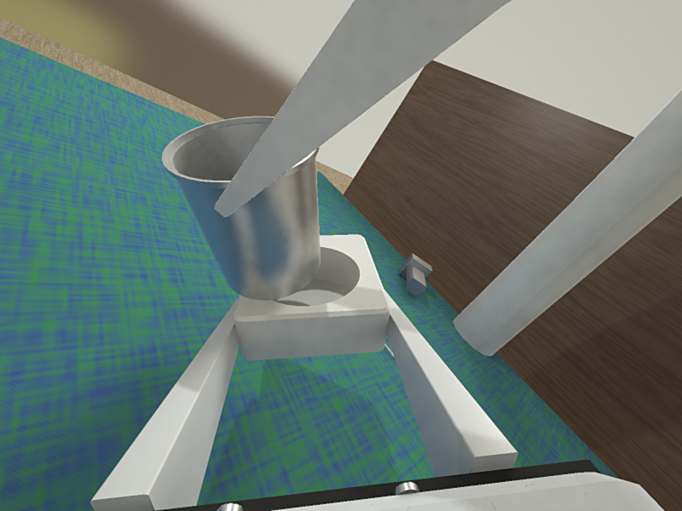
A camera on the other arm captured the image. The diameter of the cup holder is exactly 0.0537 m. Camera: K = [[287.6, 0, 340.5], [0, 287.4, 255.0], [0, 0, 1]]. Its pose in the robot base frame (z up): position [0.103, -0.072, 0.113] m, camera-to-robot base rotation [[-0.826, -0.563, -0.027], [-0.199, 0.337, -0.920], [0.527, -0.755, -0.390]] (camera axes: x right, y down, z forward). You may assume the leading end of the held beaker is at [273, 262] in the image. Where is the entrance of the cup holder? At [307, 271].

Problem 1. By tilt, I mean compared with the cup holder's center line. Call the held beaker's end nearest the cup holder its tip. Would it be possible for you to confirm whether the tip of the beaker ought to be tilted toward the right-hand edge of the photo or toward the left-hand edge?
It ought to be tilted toward the left-hand edge.
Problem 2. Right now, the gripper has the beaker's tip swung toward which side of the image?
Right
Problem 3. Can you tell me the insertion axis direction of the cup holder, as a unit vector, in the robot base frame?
[-0.48, -0.18, -0.86]
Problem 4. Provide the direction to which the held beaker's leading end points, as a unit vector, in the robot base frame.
[-0.43, -0.41, -0.81]
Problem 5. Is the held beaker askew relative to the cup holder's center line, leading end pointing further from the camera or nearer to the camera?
Further
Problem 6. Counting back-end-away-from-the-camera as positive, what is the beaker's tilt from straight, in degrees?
-13.2 degrees
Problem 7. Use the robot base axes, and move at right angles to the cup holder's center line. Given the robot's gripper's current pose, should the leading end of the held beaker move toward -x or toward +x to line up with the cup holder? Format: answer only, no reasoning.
-x
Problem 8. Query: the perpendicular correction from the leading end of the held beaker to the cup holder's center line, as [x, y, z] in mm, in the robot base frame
[-14.0, -4.0, 8.7]
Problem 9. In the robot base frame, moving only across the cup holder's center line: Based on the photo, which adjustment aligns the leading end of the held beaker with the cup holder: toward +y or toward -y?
-y
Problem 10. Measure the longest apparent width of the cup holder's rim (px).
106 px
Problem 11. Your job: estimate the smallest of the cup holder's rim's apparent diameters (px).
59 px
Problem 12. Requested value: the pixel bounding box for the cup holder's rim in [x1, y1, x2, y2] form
[253, 246, 359, 306]
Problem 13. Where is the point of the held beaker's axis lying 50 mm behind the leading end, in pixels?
[250, 170]
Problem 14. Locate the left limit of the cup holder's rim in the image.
[254, 276]
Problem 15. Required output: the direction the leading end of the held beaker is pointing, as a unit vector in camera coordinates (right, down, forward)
[0.01, 0.71, 0.70]
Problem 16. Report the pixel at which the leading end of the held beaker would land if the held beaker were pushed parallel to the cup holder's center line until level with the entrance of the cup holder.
[274, 271]
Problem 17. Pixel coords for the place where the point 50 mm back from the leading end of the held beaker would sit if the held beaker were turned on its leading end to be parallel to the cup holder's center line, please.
[261, 159]
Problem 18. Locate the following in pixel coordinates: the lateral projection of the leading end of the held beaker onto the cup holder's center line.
[307, 262]
